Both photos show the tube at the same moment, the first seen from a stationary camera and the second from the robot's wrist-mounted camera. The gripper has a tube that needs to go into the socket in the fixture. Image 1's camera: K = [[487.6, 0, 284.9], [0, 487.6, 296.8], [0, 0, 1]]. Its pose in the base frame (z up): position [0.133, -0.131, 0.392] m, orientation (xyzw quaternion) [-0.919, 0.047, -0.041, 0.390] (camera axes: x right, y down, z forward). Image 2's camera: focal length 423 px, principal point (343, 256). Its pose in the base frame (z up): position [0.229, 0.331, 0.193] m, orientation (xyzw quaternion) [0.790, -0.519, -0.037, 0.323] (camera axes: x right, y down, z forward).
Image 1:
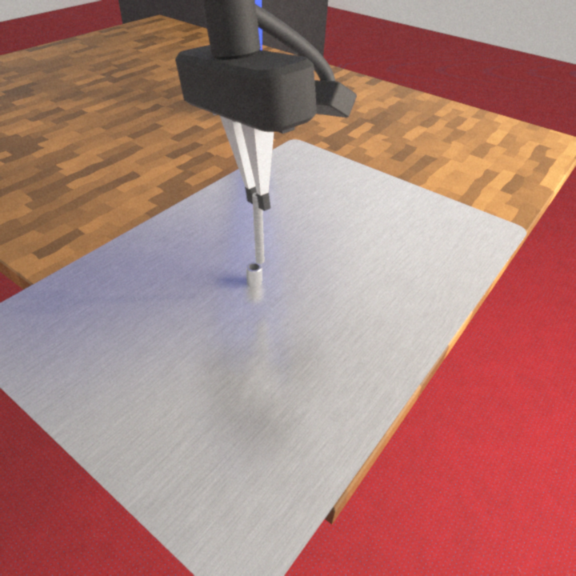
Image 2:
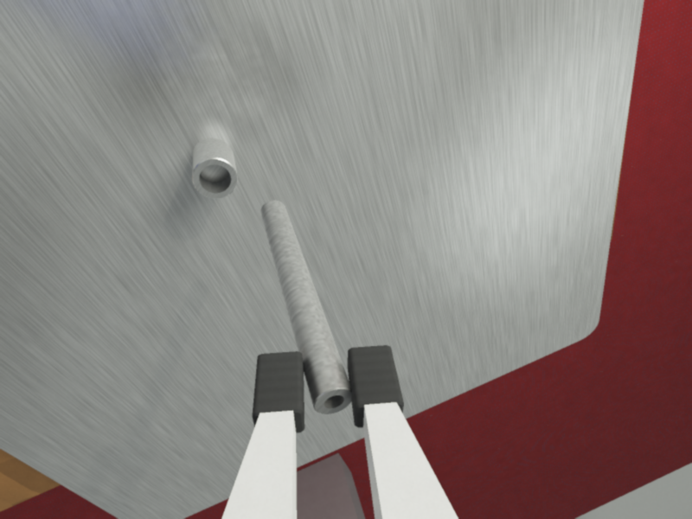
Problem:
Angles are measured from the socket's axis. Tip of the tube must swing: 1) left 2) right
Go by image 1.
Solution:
1
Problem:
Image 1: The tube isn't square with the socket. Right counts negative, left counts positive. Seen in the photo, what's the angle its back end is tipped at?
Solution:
2.0°
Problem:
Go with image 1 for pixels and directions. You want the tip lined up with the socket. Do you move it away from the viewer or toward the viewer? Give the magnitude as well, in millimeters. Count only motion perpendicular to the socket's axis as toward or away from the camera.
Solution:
19 mm away
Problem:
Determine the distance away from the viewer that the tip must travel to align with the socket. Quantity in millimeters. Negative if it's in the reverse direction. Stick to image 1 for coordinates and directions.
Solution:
19
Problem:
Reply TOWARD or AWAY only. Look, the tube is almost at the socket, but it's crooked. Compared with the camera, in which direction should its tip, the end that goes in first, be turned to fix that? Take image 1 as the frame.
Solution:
TOWARD
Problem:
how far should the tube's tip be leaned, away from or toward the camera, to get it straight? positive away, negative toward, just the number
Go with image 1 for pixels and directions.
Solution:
-2.0°
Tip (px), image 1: (259, 261)
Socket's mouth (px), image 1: (254, 266)
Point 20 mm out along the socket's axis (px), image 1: (254, 253)
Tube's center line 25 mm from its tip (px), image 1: (259, 243)
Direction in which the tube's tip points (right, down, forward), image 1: [-0.01, 0.70, 0.72]
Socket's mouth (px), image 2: (215, 179)
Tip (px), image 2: (273, 211)
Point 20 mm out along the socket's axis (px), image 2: (217, 201)
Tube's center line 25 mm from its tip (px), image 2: (285, 248)
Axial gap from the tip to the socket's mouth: 25 mm
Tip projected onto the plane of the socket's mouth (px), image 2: (264, 184)
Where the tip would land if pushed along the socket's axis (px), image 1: (259, 277)
